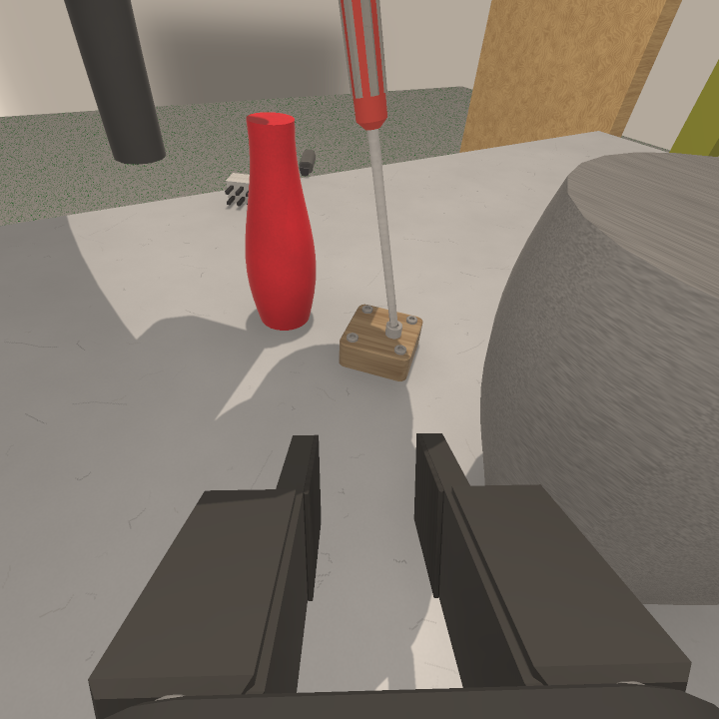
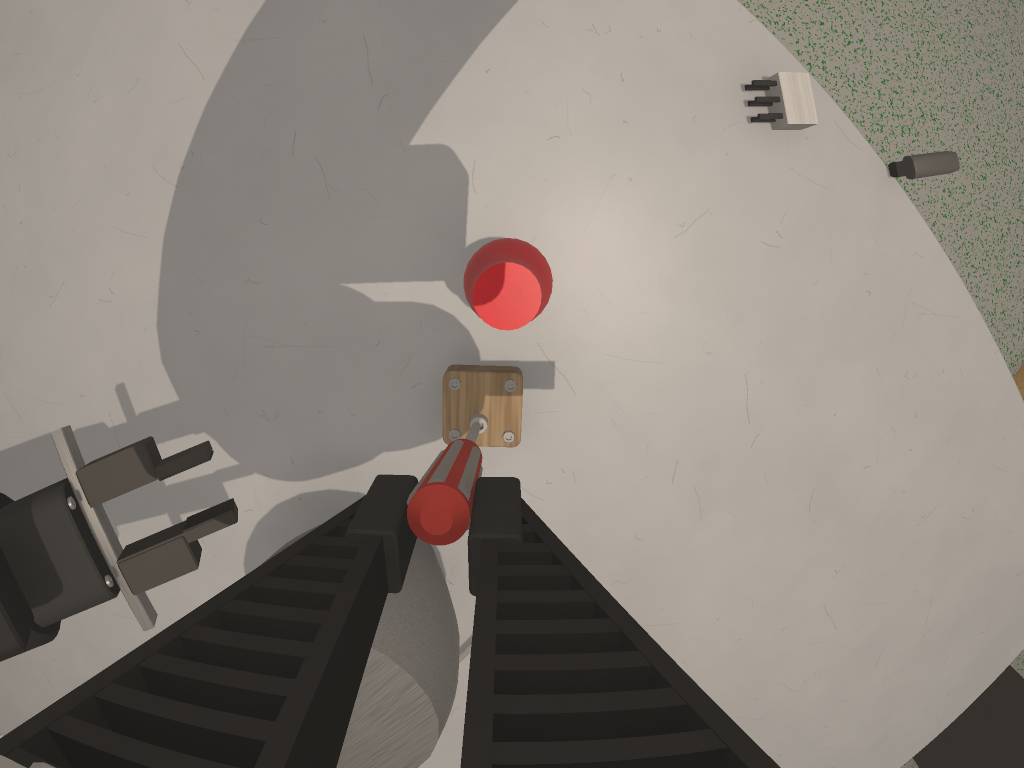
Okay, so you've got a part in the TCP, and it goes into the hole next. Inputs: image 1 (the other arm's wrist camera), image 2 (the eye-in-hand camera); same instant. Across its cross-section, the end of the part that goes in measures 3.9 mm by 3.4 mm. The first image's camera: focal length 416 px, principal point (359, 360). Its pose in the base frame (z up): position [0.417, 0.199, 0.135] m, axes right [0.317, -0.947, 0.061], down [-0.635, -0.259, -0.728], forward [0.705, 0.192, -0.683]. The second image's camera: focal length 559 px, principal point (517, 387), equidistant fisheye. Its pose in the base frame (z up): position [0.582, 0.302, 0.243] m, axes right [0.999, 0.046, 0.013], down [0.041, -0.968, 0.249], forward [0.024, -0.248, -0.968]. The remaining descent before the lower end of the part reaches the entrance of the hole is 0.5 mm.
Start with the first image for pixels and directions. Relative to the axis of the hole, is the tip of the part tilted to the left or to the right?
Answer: right

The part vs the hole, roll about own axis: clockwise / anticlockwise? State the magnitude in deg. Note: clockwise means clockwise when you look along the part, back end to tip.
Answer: Hard to tell from this view: somewhere between 22° clockwise and 6° anticlockwise. A closer look or another angle would help.

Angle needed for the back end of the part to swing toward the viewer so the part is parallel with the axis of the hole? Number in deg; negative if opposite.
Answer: 2

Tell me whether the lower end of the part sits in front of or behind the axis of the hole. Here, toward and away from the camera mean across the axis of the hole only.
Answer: in front

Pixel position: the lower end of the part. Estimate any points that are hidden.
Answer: (394, 324)

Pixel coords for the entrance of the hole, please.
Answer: (394, 324)

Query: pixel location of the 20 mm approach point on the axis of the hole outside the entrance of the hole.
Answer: (400, 288)

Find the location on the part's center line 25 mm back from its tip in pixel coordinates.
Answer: (388, 277)

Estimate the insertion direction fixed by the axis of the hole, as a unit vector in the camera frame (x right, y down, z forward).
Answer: [-0.06, 0.73, 0.68]

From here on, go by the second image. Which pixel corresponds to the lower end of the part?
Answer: (476, 426)

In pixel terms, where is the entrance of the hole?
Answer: (478, 426)

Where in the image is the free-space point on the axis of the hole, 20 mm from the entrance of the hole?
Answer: (476, 441)

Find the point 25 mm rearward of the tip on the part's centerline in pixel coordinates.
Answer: (473, 432)

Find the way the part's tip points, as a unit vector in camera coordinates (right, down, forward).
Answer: [-0.03, -0.04, 1.00]

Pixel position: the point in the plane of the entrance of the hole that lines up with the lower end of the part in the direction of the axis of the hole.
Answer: (476, 425)

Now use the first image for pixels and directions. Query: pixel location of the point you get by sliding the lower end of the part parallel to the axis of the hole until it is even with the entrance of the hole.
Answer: (393, 325)

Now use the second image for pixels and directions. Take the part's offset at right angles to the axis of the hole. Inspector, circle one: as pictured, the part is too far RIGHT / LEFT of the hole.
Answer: Left

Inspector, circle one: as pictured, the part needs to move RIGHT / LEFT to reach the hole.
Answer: Right
